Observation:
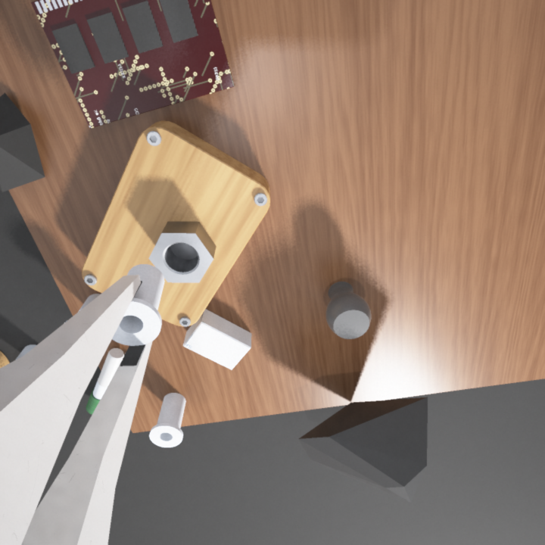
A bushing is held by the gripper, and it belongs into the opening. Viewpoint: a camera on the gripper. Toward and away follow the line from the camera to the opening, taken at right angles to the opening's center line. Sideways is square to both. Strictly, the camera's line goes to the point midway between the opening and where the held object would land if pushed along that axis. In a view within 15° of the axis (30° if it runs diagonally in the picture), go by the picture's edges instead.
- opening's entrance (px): x=181, y=258
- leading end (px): x=145, y=279
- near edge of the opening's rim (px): x=187, y=245
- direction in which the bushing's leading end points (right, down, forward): [-0.09, -0.53, 0.84]
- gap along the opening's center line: 19.5 mm
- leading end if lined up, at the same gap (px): x=172, y=282
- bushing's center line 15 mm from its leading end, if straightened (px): x=135, y=301
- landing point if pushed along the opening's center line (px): x=157, y=255
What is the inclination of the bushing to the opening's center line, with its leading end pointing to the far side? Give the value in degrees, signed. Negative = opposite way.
0
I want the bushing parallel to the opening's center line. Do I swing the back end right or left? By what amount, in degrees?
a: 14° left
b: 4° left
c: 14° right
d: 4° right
b
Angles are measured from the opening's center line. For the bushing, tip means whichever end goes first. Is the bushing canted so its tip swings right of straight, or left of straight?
Left
